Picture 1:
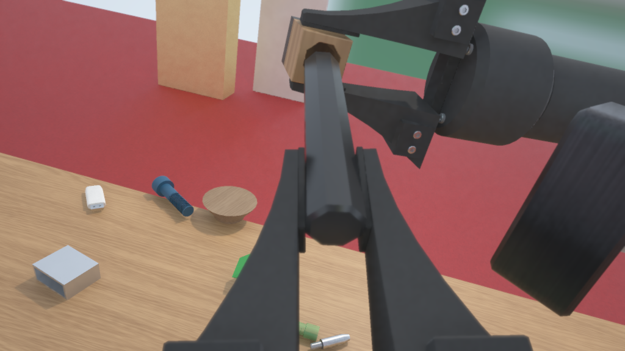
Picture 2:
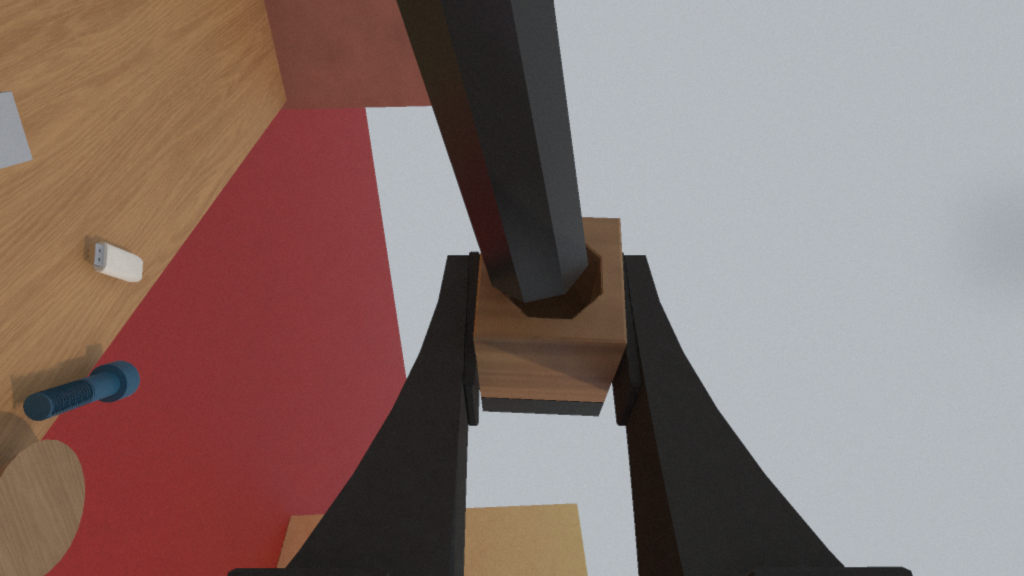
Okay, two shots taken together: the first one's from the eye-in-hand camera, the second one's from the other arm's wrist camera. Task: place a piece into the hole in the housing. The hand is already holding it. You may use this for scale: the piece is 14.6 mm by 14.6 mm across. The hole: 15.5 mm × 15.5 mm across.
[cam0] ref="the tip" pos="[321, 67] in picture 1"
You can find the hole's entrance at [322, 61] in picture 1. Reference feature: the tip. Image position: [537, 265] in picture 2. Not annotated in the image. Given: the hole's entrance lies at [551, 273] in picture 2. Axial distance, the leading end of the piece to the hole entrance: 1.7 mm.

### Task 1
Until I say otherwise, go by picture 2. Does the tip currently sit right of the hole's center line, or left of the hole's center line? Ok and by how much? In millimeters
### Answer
2.1 mm left
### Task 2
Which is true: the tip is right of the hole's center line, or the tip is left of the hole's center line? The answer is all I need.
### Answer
Left
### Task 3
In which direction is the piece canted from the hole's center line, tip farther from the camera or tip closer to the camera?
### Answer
Closer
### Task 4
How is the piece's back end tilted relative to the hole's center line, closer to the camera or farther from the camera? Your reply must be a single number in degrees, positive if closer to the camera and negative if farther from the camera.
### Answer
-7
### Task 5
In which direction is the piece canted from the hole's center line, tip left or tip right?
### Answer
Right
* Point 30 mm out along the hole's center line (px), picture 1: [339, 82]
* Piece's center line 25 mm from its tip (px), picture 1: [323, 94]
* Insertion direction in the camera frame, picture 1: [-0.20, -0.51, 0.83]
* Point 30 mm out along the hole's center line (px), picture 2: [565, 136]
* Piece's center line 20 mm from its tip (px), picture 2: [515, 166]
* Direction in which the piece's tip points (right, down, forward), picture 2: [0.18, 0.60, 0.78]
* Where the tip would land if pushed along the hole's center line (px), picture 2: [537, 271]
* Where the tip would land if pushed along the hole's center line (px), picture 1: [320, 66]
